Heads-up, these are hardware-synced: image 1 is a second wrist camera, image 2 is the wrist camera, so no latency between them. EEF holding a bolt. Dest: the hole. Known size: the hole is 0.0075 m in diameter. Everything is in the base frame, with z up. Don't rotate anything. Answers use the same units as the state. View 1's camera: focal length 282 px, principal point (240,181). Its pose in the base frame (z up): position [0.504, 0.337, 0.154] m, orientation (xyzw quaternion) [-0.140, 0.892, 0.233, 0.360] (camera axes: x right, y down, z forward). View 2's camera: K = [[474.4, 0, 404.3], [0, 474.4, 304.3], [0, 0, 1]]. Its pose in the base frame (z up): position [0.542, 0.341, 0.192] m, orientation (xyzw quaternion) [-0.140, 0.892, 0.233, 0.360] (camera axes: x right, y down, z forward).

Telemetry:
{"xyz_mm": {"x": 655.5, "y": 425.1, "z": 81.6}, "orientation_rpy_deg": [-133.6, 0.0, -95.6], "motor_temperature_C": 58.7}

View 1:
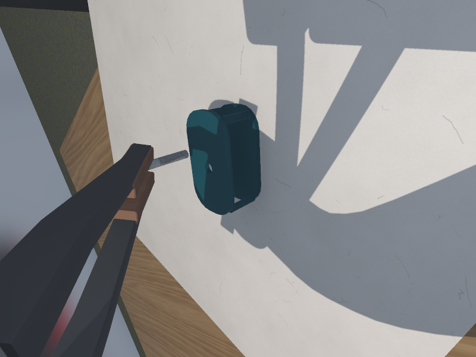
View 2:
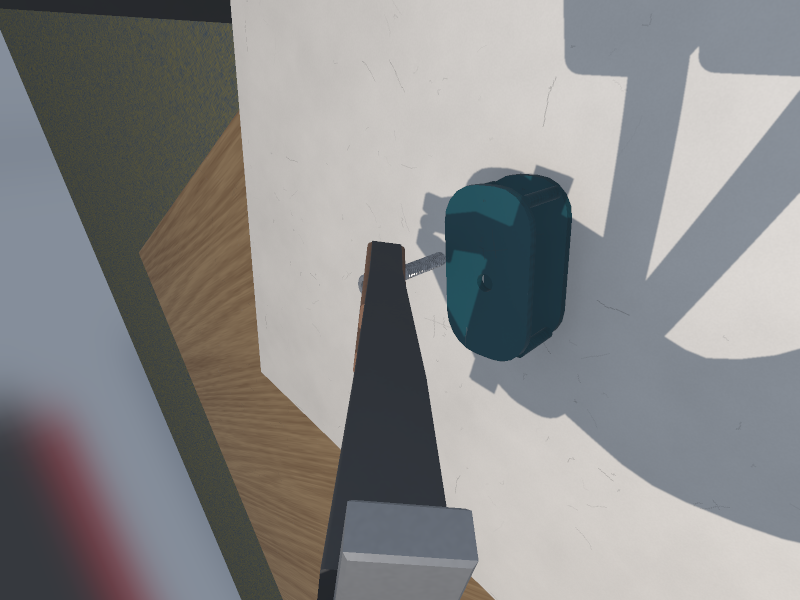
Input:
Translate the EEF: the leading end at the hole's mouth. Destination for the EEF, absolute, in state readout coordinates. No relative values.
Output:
{"x": 634.1, "y": 428.0, "z": 79.1}
